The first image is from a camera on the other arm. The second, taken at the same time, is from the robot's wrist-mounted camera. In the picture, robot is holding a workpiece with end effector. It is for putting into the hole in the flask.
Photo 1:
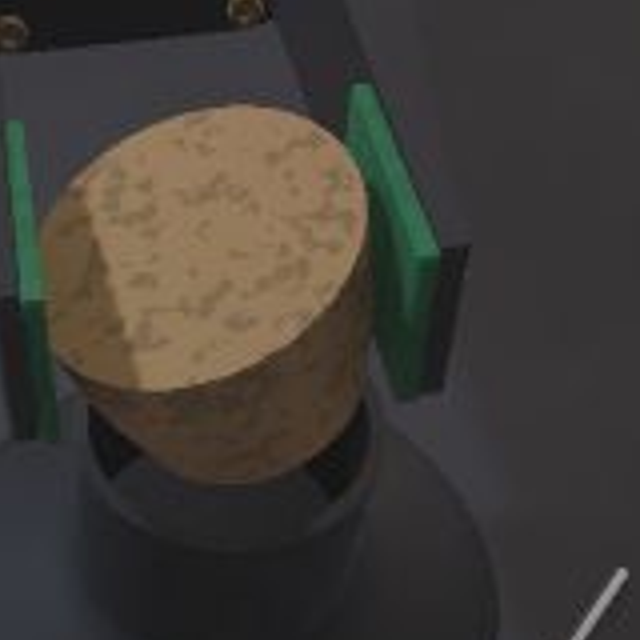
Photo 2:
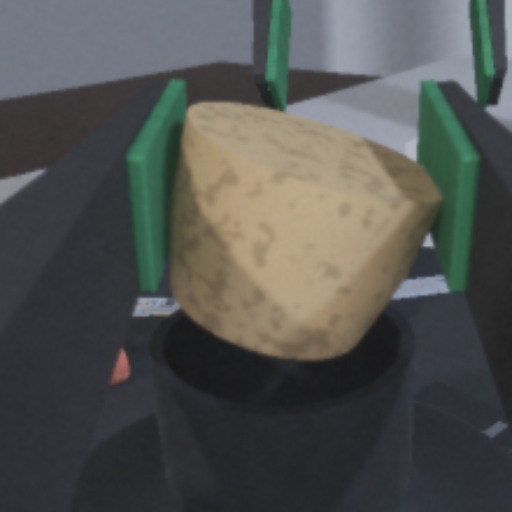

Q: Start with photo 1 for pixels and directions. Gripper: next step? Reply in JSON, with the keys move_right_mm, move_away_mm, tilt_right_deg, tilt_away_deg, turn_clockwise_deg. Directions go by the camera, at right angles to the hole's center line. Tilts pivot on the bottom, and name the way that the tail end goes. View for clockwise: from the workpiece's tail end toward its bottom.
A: {"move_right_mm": -1.7, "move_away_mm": -0.9, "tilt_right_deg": 18, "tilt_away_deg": 6, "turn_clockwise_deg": 0}
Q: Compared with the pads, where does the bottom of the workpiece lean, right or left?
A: Right
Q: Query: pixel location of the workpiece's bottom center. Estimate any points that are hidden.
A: x=247, y=382
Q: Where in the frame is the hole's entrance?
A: x=228, y=420
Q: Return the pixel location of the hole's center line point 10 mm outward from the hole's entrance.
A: x=234, y=361
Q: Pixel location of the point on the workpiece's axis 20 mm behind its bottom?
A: x=199, y=265
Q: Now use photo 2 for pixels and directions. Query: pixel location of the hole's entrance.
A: x=281, y=339
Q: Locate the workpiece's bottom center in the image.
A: x=266, y=304
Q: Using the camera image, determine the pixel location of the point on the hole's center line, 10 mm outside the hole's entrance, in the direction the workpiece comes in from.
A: x=278, y=276
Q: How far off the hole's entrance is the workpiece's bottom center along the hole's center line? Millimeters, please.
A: 5.9 mm
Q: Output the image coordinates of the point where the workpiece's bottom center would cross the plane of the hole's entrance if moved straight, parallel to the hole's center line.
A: x=268, y=340
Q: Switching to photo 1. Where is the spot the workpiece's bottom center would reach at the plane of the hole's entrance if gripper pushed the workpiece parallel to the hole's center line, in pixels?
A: x=243, y=416
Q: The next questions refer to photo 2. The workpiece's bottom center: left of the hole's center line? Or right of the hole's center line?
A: Left
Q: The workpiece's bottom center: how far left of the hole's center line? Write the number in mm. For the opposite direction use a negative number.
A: 1.9
